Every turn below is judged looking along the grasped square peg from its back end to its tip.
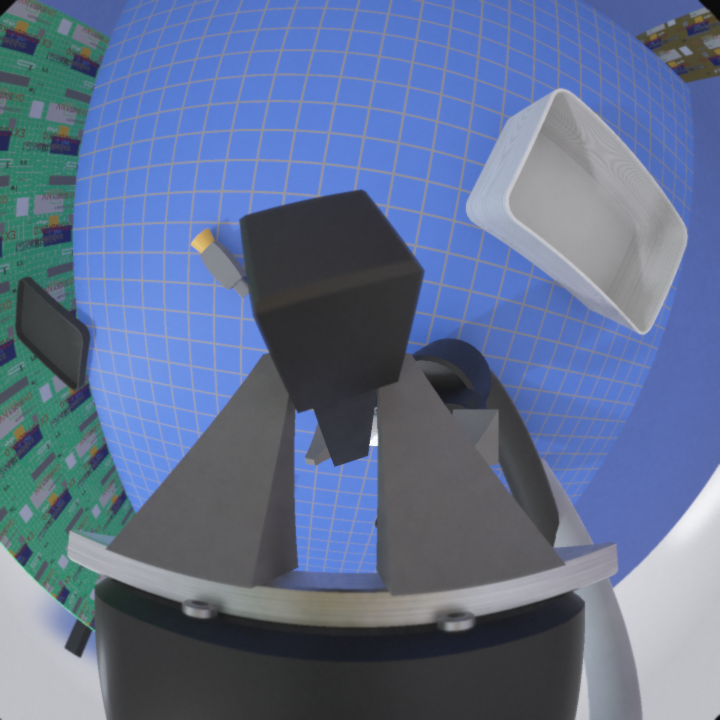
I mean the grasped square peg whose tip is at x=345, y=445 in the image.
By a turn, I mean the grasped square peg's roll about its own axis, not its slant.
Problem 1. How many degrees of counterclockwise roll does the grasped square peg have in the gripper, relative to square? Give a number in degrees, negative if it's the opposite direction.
19
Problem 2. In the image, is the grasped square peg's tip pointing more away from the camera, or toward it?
away
